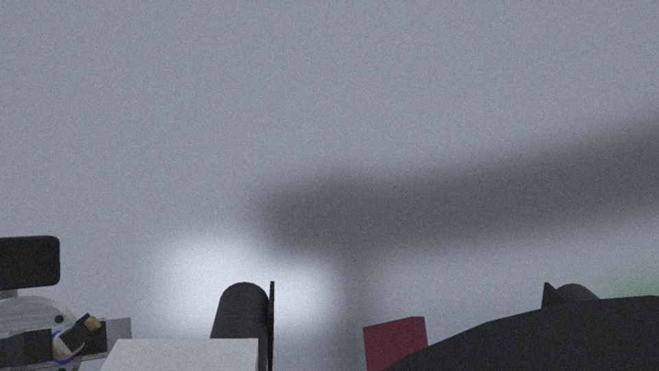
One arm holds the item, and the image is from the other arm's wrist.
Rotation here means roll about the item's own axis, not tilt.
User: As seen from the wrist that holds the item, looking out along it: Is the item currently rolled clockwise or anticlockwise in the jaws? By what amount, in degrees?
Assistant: 32° clockwise
